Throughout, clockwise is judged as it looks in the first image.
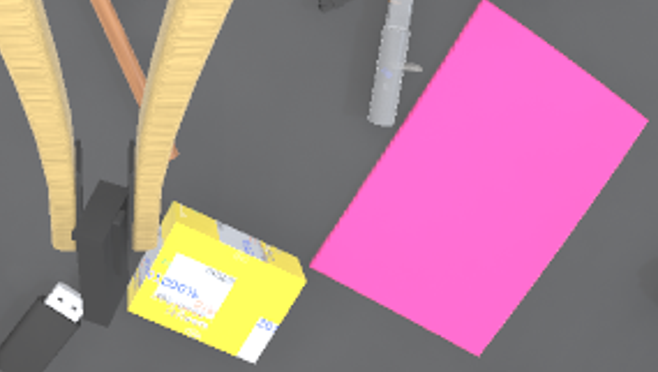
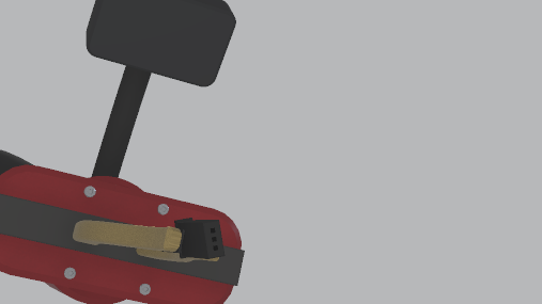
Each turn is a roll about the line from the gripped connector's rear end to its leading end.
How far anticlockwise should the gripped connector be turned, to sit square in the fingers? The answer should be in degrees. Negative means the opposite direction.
22
